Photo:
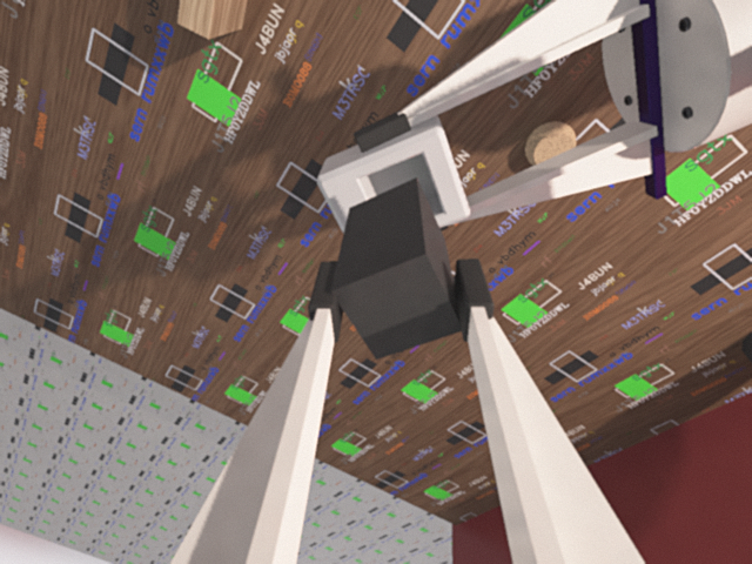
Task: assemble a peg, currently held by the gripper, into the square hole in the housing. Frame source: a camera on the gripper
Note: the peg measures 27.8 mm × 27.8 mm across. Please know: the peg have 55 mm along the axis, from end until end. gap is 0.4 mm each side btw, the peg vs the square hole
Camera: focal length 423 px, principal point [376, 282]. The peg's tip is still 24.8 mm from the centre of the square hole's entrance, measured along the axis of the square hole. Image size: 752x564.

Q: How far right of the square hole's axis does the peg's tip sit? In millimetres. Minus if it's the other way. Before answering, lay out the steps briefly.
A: Leading end at [397, 223], square hole at [402, 196]
Gap along the axis ≈ 24.8 mm
Pushed straight in, it lands at [397, 198]
Its miss has a component of 4.7 px left
Scale that way ≈ 2.31 px/mm
Offset = 4.7 / 2.31 = 2.0 mm
Final answer: -2.0
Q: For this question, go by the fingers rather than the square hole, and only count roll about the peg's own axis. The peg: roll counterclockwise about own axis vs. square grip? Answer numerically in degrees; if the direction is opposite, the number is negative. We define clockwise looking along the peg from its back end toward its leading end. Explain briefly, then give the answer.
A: Across its leading end, its midline runs from [365, 237] to [431, 209]
Square in the fingers, that would run from [362, 224] to [434, 222]
So it's rolled about 24° counterclockwise
Final answer: 24
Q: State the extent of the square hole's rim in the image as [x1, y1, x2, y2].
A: [358, 153, 444, 235]
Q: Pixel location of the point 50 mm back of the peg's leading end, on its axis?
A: [398, 300]
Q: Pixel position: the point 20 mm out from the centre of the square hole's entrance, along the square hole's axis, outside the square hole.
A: [403, 216]
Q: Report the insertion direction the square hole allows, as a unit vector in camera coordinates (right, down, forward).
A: [0.04, -0.56, 0.83]
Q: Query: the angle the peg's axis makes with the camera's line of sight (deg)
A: 26°
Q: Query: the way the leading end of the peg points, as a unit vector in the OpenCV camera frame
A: [0.04, -0.56, 0.83]
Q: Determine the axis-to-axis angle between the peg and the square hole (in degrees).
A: 0°
